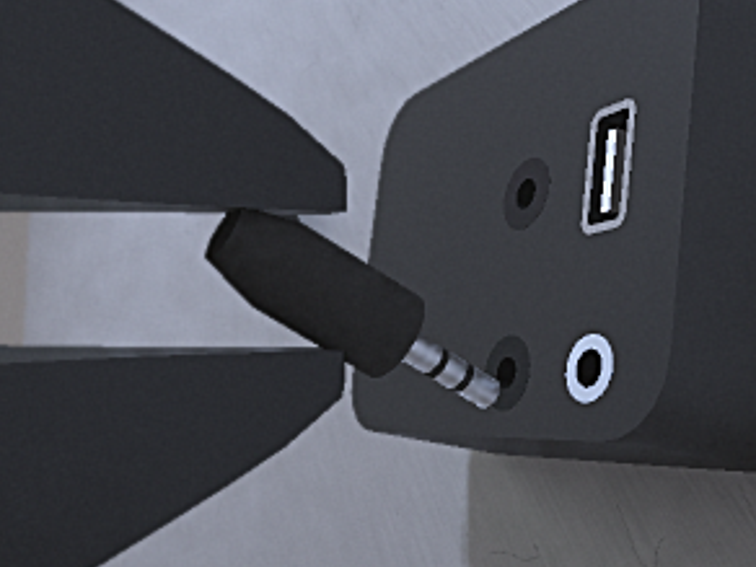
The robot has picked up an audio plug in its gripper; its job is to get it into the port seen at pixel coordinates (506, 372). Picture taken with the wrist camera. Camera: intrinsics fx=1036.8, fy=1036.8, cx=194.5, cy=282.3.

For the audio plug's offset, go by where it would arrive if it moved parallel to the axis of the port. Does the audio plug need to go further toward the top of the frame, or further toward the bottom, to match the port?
Further toward the top

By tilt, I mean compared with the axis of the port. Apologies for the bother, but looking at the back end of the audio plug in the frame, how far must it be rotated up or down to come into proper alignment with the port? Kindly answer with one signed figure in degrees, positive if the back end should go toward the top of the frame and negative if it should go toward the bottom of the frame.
-18°

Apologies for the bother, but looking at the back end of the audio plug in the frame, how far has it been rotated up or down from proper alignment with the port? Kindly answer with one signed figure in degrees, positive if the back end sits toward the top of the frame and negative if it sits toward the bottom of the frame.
+18°

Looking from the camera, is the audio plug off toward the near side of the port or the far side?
Near side

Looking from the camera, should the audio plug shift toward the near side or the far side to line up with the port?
Far side
